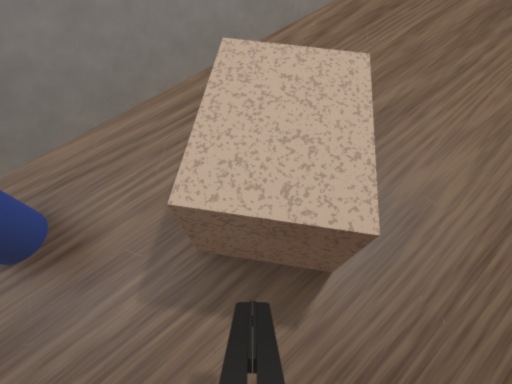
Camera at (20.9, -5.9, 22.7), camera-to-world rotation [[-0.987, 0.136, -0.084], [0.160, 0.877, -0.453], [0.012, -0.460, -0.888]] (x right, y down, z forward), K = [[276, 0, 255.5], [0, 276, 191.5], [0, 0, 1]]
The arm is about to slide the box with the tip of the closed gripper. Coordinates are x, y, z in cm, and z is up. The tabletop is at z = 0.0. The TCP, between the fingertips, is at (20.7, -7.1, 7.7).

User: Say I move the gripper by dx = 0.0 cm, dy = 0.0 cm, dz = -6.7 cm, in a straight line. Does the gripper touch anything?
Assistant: No

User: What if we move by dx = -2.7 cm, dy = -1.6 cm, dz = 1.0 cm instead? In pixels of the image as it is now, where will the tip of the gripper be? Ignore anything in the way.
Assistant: (300, 263)

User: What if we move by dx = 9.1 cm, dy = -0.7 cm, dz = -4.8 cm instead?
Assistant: (111, 326)

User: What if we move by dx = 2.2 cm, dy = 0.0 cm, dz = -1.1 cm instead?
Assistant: (212, 316)

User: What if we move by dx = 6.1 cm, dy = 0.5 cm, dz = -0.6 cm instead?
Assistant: (132, 341)

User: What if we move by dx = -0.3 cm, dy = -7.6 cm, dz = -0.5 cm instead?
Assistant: (238, 181)

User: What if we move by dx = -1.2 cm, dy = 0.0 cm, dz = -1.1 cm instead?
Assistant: (274, 305)

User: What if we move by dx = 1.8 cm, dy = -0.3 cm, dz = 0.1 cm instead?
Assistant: (216, 307)

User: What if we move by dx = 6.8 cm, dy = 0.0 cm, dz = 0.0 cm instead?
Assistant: (114, 331)
